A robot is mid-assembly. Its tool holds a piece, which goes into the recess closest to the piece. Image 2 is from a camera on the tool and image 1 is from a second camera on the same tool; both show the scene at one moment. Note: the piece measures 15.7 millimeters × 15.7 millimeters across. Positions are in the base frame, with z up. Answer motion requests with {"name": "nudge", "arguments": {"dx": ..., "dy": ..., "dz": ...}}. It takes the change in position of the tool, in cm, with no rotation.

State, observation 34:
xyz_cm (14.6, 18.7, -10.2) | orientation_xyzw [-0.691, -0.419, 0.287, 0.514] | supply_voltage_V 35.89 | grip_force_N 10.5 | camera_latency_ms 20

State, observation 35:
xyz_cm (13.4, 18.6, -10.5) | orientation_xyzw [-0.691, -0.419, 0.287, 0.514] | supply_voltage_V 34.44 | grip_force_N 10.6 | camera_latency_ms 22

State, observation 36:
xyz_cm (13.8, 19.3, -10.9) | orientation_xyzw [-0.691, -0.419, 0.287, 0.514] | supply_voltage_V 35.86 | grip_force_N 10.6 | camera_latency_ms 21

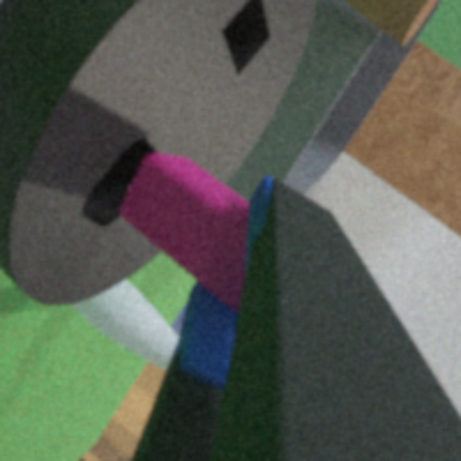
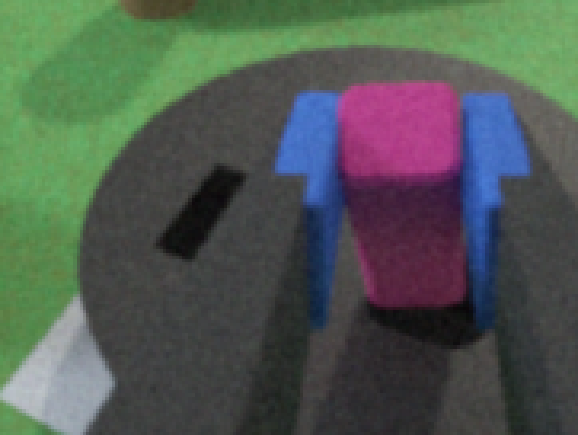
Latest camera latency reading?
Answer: 21 ms
